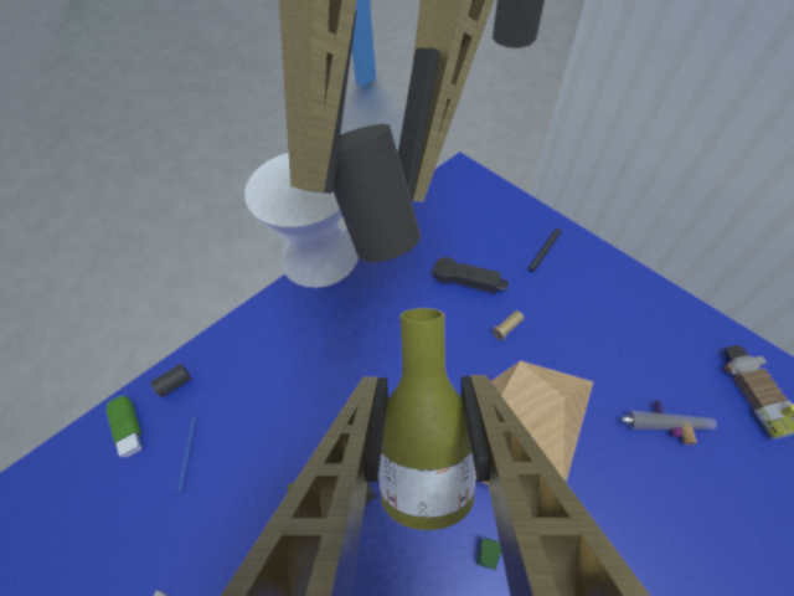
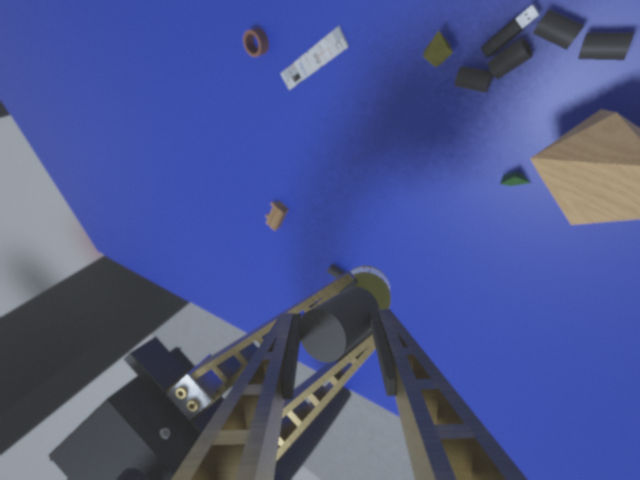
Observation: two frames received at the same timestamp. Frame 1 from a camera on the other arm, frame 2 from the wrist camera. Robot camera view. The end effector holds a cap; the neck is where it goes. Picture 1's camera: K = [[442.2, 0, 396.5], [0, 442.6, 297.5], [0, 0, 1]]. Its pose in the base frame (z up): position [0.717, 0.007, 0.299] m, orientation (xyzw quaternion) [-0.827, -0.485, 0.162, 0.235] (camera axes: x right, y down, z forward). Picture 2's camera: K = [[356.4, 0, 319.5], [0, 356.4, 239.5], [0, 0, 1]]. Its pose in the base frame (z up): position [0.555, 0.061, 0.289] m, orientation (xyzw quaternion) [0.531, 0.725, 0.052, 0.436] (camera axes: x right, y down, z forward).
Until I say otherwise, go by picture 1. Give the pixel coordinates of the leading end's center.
(388, 244)
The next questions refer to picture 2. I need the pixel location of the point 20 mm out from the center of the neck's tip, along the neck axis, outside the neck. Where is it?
(358, 341)
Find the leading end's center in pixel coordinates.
(358, 308)
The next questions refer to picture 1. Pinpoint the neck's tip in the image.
(422, 314)
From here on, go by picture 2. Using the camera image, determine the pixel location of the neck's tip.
(361, 320)
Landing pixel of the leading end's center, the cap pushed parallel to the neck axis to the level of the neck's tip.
(360, 296)
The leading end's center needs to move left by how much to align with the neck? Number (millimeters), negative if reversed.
-2
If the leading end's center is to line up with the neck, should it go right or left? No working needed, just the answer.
Right
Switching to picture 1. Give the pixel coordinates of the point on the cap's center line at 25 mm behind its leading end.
(353, 138)
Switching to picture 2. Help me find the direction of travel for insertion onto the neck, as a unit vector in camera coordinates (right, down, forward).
[0.16, -0.12, 0.98]
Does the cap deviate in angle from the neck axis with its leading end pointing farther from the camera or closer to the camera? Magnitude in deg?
Closer, 5°
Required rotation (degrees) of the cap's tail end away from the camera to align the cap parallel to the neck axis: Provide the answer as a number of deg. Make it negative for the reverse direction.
-5
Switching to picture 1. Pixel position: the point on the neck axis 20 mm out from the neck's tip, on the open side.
(419, 227)
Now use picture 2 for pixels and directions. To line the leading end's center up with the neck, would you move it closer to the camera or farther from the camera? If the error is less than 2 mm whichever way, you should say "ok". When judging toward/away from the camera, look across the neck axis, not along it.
Farther
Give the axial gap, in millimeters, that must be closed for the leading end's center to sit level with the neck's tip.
15 mm
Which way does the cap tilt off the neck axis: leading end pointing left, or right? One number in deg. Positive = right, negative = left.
21
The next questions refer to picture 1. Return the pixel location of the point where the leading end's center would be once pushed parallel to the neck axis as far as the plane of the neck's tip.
(391, 307)
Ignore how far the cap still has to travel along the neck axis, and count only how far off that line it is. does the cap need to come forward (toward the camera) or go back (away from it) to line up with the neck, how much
forward, 6 mm
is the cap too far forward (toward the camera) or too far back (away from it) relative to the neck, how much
too far back, 6 mm
